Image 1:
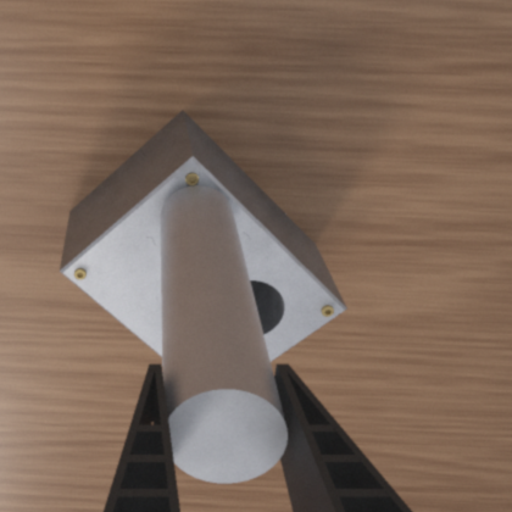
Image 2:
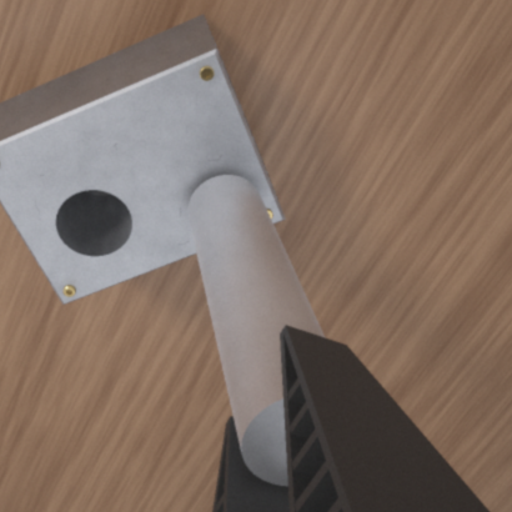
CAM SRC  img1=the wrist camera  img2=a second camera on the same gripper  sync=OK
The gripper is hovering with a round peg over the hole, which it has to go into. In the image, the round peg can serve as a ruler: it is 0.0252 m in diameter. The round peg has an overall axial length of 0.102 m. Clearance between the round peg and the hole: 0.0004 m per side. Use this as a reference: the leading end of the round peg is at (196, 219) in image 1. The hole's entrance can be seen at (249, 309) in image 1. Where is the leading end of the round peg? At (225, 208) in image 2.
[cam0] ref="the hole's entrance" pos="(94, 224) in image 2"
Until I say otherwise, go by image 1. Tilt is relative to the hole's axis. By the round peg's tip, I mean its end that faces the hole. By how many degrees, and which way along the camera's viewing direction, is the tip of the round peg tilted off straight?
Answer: 2° away from the camera
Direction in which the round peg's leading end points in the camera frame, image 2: [-0.08, -0.43, 0.90]
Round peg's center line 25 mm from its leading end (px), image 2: (237, 246)
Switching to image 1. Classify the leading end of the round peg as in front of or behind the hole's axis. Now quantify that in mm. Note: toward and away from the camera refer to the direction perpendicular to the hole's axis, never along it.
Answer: 43 mm in front
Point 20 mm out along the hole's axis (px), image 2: (90, 255)
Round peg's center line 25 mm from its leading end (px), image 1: (201, 254)
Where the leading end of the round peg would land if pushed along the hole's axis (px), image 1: (196, 216)
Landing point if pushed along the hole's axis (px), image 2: (224, 206)
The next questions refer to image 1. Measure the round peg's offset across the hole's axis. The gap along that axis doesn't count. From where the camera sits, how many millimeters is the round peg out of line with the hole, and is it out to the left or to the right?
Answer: 11 mm, to the left
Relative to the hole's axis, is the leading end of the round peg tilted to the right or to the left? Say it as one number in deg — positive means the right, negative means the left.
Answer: 1
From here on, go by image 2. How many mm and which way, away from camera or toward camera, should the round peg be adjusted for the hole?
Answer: 4 mm away from the camera.
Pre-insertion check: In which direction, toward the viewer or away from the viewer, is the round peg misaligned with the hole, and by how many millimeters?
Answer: Toward the viewer, 4 mm
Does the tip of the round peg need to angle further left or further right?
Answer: Further right
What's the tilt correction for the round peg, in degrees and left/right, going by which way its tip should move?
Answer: 3° right
